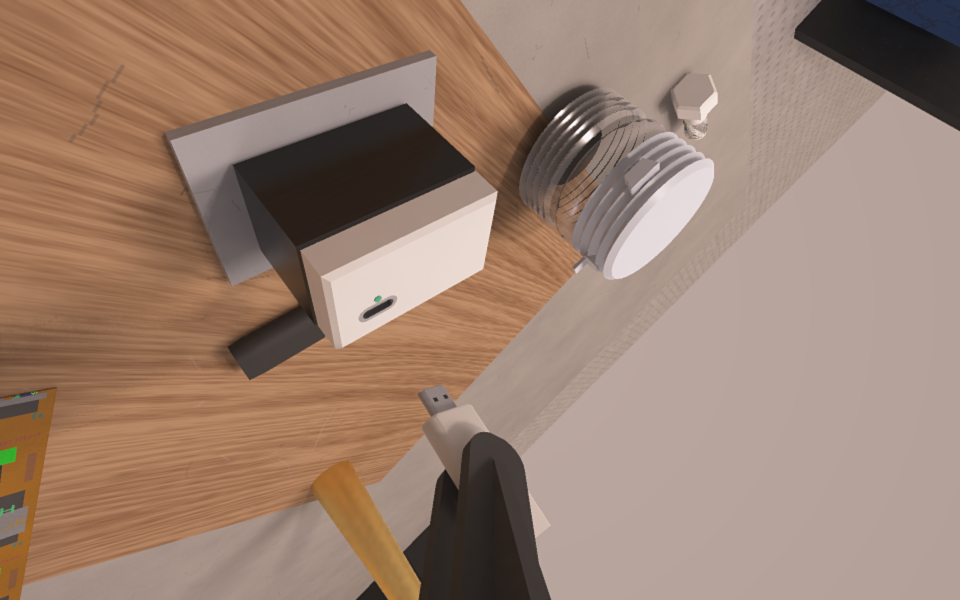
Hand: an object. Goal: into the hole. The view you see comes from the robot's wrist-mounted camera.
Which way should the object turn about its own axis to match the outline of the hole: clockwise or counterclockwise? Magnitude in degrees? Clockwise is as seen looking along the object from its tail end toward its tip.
Counterclockwise, 36°
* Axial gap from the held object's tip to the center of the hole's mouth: 25.7 mm
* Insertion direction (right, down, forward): [-0.62, -0.67, 0.40]
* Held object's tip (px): (430, 389)
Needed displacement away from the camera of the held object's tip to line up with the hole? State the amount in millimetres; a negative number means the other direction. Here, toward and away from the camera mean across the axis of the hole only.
0.9
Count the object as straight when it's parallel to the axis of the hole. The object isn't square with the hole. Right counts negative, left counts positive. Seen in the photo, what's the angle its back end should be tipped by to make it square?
-6°
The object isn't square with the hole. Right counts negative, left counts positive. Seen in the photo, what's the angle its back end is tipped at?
6°
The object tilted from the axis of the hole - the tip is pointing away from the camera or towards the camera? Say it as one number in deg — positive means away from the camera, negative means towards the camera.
-4
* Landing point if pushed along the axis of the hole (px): (369, 313)
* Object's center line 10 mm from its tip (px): (453, 425)
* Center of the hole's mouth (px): (378, 308)
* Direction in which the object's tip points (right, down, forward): [-0.55, -0.76, 0.35]
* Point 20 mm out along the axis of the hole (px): (424, 366)
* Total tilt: 7°
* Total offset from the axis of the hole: 2.5 mm
